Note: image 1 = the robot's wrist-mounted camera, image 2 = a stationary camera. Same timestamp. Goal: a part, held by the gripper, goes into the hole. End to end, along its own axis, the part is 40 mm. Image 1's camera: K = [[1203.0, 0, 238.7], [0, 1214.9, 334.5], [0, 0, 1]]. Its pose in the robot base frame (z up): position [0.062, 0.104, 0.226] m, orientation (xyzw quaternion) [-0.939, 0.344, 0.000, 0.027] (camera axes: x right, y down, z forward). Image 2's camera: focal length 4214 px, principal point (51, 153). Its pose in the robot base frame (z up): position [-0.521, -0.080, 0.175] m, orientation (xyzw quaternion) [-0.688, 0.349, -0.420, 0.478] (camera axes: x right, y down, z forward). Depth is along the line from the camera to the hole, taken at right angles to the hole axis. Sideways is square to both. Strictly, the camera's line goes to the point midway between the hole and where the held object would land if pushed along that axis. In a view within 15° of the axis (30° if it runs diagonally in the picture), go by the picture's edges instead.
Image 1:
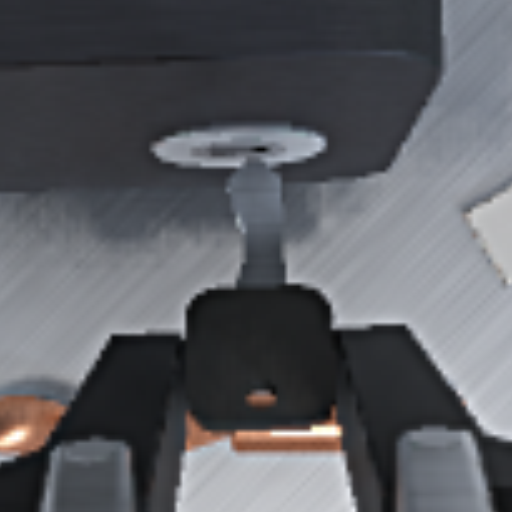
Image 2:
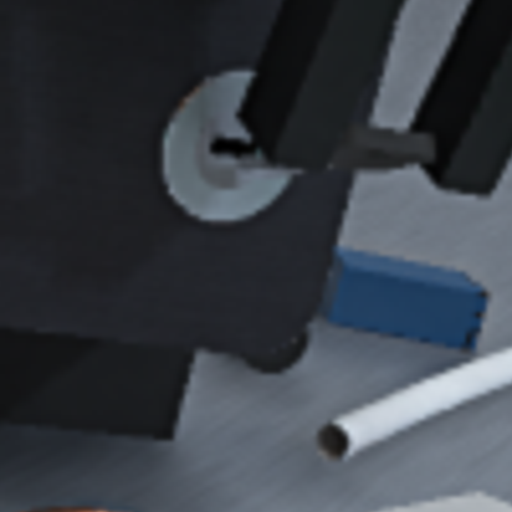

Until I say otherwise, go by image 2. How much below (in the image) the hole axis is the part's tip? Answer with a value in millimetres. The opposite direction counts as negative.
2.2

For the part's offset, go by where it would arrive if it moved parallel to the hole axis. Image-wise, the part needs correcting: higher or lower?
Higher

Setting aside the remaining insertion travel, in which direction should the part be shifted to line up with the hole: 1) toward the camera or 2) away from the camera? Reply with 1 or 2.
1

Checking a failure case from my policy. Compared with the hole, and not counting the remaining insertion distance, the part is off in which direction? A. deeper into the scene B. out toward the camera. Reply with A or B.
A

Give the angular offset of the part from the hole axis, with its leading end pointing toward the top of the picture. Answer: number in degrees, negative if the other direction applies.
-22.0
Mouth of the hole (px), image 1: (239, 150)
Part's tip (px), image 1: (253, 164)
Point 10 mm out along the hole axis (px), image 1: (241, 221)
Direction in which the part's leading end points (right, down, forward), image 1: [-0.02, -0.90, 0.44]
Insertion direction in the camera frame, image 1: [-0.03, -1.00, 0.05]
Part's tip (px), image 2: (244, 170)
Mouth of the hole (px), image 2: (234, 147)
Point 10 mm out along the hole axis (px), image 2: (265, 166)
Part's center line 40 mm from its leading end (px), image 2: (392, 140)
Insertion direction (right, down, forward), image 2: [-0.44, -0.28, 0.85]
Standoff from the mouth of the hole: 1.4 mm
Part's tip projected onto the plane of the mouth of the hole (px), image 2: (240, 167)
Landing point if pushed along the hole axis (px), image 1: (253, 154)
